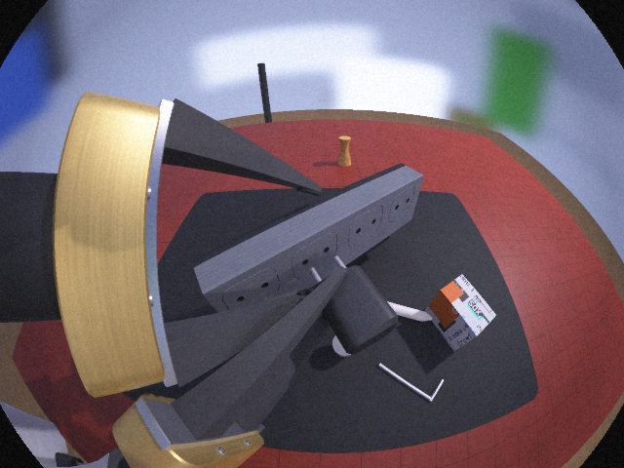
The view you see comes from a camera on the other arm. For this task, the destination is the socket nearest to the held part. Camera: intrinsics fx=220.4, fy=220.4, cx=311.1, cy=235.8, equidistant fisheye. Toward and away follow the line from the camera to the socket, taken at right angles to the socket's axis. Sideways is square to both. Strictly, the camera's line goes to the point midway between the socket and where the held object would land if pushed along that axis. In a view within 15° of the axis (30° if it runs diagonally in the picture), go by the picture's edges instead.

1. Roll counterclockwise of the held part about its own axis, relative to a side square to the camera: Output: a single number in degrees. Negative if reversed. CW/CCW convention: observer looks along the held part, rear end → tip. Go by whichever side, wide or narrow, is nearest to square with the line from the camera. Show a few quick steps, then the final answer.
Across its tip, its midline runs from (308, 270) to (337, 256)
Square to the camera, that would run from (309, 272) to (337, 254)
So it's rolled about 15° clockwise
So: -15
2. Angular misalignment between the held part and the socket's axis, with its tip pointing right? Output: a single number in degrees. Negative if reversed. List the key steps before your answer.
Tip at (323, 263)
50 mm back along its center line: (362, 321)
If it were straight, that would be at (373, 314)
The difference has a component of 12.8 px left
At about 1.68 px/mm, that's 12.8 / 1.68 = 7.6 mm
Its rear end leans asin(7.6 / 50) = 9° that way, so its tip points right
So: 9
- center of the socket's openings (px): (316, 256)
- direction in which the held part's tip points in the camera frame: [-0.43, -0.62, 0.65]
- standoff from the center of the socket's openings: 9.6 mm
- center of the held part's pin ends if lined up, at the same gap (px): (324, 264)
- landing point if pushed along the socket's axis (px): (315, 255)
